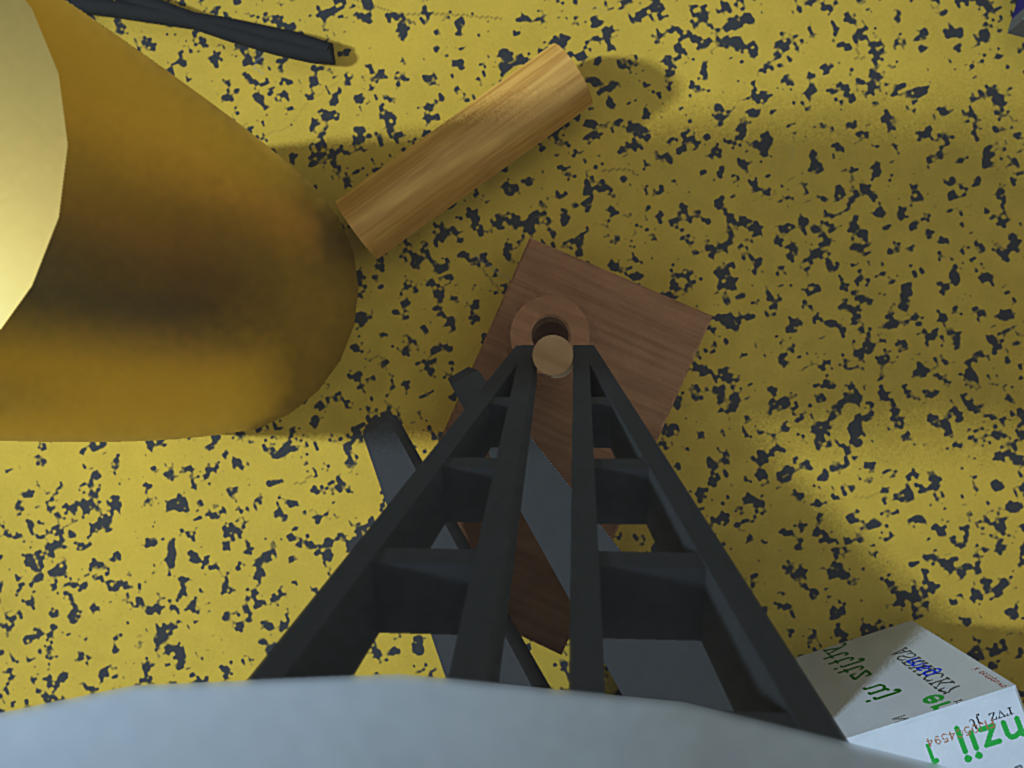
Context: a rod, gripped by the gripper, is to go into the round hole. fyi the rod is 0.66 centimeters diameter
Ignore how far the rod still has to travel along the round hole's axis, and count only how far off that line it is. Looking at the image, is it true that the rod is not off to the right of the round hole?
No
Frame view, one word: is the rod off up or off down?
down
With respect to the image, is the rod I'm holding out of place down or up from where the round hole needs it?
down
